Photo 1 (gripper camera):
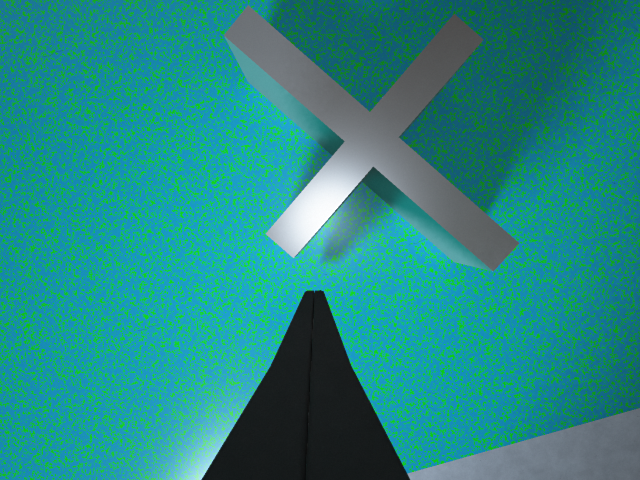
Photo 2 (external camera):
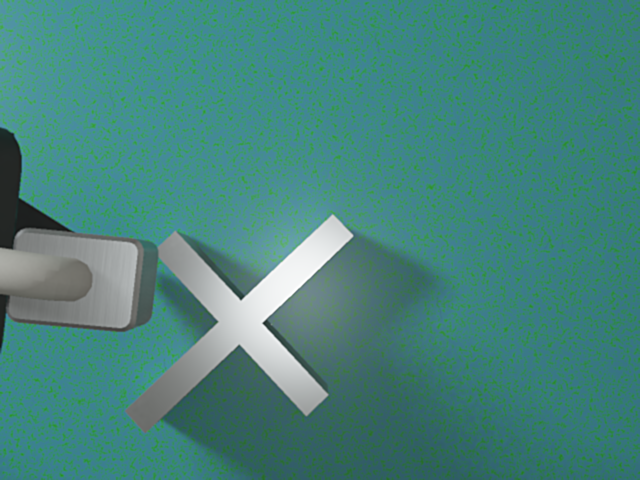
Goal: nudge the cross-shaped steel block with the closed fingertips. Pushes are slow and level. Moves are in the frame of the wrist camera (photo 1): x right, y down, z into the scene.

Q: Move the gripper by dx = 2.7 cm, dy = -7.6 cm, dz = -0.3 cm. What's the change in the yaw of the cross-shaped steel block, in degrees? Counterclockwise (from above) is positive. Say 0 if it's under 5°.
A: 0

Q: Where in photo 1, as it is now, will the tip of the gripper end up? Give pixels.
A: [368, 141]

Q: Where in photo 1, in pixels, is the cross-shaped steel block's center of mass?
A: [365, 151]

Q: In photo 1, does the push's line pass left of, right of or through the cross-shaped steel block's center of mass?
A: Through it
